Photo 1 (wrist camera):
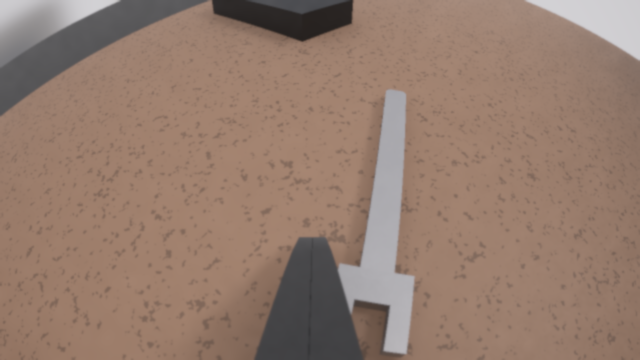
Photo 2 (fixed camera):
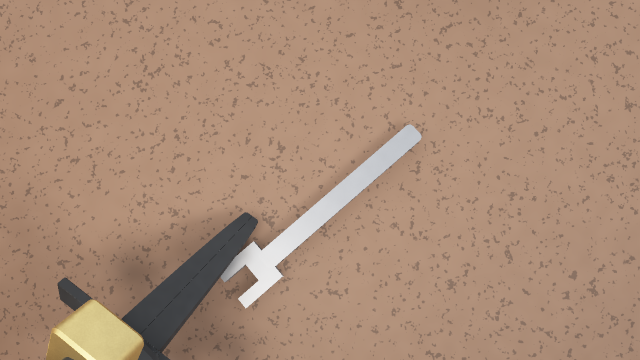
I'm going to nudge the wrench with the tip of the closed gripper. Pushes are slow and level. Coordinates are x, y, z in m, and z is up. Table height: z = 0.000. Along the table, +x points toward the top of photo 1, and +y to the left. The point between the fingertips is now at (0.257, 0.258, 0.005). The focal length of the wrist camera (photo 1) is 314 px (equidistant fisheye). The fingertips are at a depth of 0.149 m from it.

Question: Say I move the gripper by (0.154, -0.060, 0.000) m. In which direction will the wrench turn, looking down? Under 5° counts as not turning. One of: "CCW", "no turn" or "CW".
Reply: no turn

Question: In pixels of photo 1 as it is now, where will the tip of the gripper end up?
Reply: (387, 80)

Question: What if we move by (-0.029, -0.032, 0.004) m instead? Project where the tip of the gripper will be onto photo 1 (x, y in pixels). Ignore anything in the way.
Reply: (385, 295)
